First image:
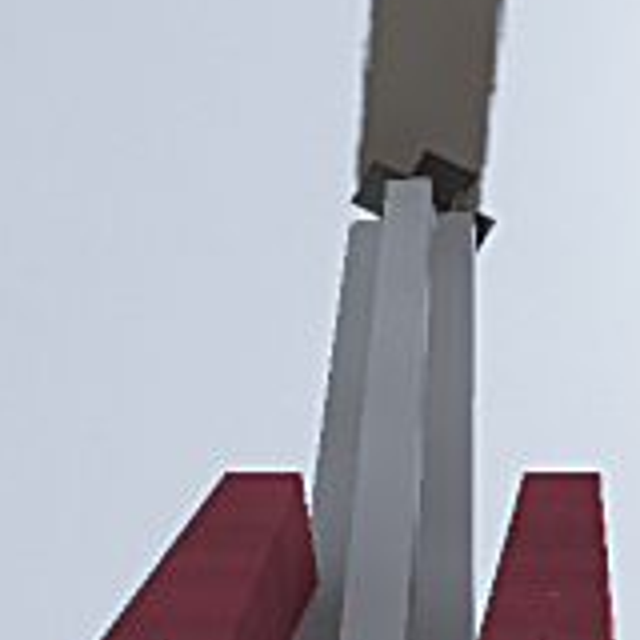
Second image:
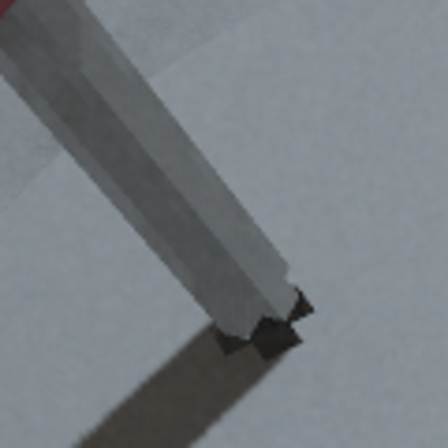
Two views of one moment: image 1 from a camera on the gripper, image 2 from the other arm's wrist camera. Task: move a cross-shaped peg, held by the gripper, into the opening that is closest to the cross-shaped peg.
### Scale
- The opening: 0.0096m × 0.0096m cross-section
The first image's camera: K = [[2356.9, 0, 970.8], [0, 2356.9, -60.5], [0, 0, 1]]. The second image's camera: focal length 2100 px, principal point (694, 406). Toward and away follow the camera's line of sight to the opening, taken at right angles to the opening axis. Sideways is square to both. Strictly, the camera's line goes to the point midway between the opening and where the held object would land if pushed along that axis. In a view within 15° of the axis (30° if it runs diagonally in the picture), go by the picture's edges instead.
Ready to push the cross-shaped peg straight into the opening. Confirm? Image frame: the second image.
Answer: No. Swing the cross-shaped peg's rear end 16° right, pivoting on its tip. Twist it 31° clockwise, as seen from its rear end. Then push it straight in.
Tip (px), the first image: (413, 235)
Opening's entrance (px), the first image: (423, 211)
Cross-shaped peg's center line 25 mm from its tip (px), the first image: (403, 391)
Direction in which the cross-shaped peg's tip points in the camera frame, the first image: [-0.20, -0.26, 0.95]
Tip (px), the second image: (257, 299)
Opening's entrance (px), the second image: (261, 319)
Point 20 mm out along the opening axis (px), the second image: (220, 179)
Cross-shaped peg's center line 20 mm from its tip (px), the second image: (155, 176)
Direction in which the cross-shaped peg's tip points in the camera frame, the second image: [0.27, 0.50, 0.82]
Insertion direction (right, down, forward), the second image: [0.02, 0.59, 0.81]
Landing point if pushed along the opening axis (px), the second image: (262, 319)
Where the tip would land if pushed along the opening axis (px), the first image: (422, 212)

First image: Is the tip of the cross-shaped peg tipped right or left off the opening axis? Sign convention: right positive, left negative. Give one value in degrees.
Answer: -6

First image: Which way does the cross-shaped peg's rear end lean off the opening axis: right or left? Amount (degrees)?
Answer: Right, 6°
